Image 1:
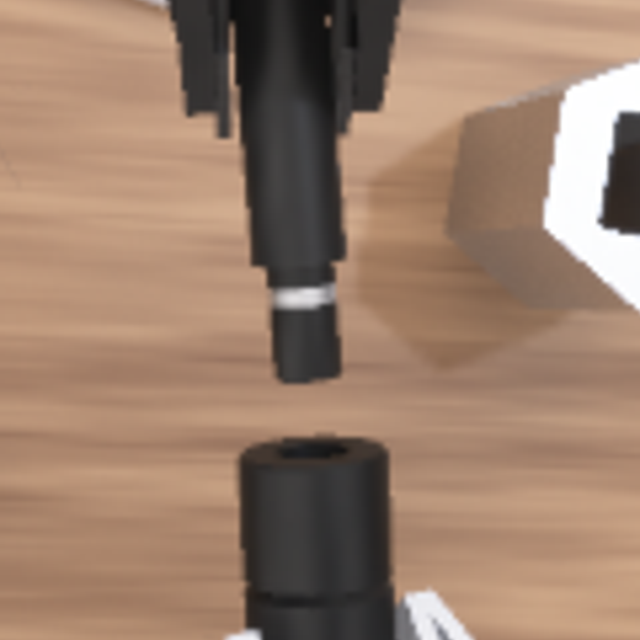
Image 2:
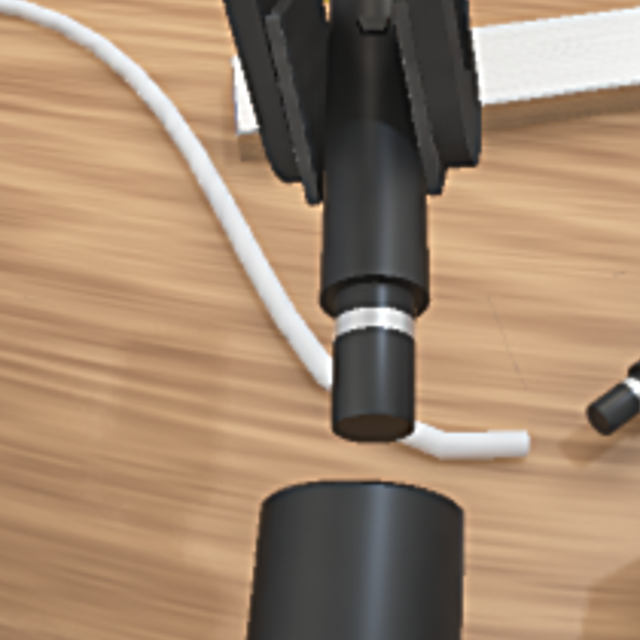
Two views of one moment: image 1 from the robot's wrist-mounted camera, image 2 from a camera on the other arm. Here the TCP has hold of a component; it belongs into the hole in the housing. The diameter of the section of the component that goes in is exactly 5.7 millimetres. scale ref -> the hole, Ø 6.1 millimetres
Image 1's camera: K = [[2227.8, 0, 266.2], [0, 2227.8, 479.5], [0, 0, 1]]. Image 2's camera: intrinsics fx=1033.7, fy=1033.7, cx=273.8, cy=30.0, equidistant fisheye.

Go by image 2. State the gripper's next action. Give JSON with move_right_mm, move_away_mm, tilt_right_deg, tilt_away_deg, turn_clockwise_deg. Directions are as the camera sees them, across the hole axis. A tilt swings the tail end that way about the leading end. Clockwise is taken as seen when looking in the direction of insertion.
{"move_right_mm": -0.4, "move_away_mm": -1.4, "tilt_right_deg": 2, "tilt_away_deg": 0, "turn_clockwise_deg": 0}
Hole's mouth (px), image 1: (312, 450)
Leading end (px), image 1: (308, 376)
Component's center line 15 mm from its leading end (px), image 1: (294, 196)
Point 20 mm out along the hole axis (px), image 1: (301, 209)
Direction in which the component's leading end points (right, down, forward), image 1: [0.08, 0.97, 0.23]
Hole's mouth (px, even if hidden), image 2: (362, 508)
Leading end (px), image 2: (373, 429)
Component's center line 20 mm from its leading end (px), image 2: (374, 183)
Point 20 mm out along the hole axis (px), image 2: (377, 239)
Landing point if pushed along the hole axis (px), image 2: (368, 515)
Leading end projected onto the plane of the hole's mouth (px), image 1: (312, 447)

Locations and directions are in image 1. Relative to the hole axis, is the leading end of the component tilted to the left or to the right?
Right

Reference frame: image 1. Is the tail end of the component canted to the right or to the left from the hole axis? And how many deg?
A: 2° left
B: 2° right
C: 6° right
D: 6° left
A
